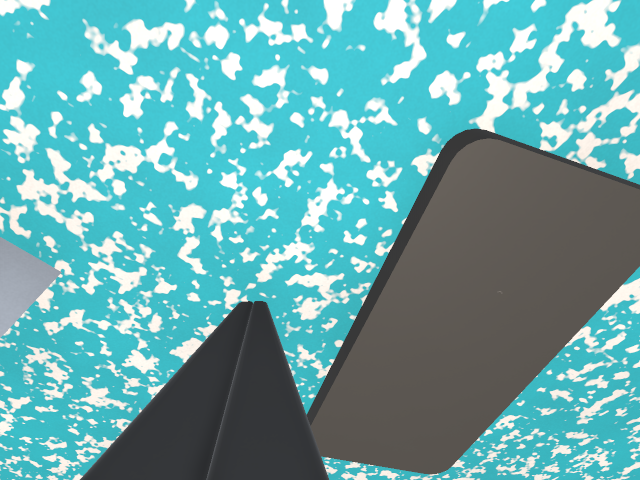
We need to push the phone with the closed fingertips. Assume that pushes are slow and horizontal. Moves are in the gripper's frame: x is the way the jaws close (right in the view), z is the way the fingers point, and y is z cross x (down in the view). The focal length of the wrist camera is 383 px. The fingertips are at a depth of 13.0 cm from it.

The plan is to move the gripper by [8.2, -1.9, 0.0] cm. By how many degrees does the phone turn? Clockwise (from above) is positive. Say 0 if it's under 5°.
26
